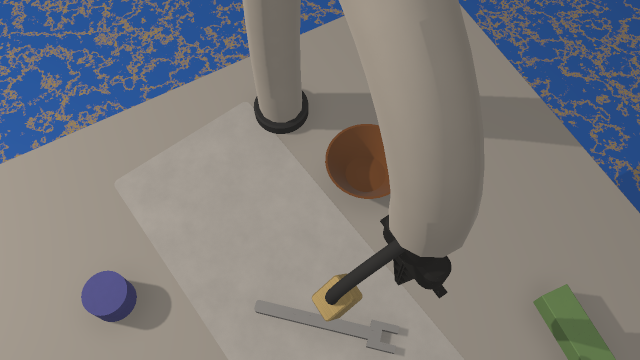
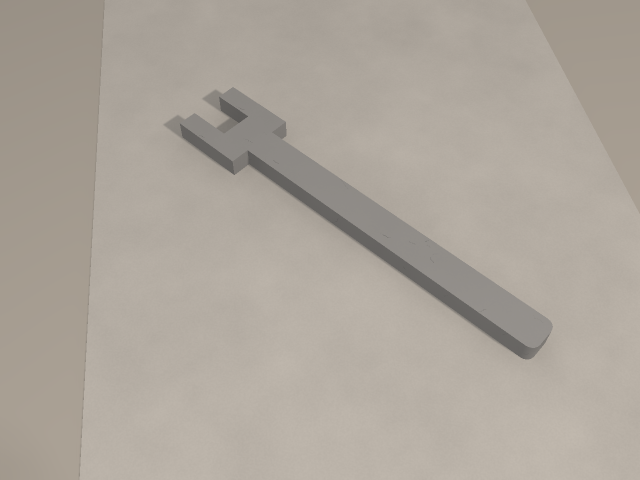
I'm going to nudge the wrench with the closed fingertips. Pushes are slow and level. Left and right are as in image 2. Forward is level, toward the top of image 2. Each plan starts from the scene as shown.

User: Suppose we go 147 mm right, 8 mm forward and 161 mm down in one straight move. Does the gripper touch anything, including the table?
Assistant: Yes

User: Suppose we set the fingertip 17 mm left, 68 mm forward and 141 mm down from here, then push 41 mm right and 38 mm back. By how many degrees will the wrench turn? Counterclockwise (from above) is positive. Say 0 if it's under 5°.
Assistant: 0

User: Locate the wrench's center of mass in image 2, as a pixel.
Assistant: [339, 203]

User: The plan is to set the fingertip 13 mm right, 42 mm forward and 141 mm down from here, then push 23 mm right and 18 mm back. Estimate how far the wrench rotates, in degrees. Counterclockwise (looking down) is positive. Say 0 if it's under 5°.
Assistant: 0

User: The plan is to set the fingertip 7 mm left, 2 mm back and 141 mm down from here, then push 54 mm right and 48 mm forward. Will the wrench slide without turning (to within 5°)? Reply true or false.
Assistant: false

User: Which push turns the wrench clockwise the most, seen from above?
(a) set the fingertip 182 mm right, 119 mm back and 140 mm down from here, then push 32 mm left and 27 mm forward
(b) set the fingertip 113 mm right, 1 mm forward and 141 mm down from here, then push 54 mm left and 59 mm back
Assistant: (b)

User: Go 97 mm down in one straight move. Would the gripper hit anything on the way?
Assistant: No

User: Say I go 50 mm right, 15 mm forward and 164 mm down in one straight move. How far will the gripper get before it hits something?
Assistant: About 144 mm
